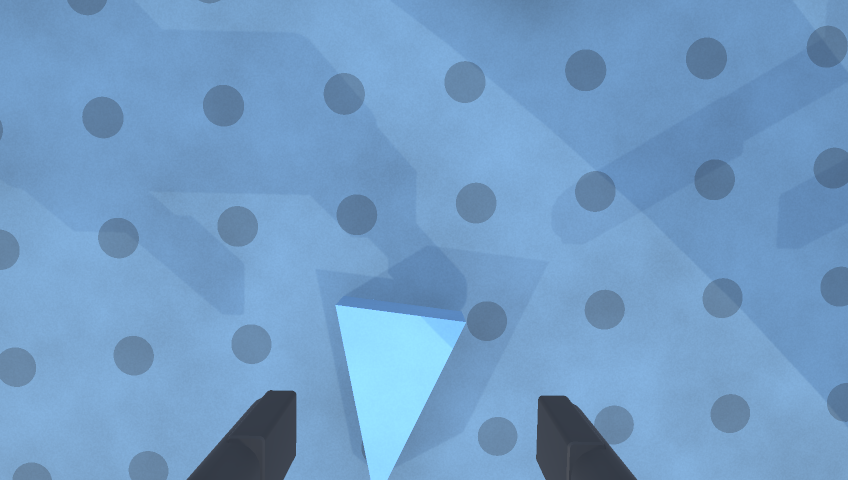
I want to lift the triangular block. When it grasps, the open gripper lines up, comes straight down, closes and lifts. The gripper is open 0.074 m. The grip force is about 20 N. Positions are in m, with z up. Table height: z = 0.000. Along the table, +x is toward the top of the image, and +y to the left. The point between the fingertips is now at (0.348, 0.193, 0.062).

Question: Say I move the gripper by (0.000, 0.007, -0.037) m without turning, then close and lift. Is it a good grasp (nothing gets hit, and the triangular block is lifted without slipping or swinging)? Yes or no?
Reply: No

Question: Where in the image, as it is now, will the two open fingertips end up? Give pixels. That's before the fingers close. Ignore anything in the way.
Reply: (301, 385) and (496, 389)

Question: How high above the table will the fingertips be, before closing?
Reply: 0.025 m

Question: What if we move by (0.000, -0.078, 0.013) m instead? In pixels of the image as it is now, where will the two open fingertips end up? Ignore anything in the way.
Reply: (561, 441) and (819, 446)

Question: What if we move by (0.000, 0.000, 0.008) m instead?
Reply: (290, 435) and (542, 439)

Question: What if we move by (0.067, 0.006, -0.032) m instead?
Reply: (299, 206) and (504, 210)
